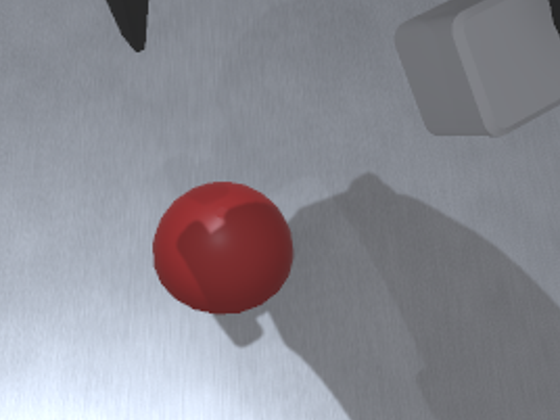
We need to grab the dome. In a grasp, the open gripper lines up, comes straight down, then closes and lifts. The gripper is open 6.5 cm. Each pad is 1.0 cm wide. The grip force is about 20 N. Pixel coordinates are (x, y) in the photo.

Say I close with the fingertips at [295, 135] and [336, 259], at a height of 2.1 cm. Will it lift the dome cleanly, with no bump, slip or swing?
No
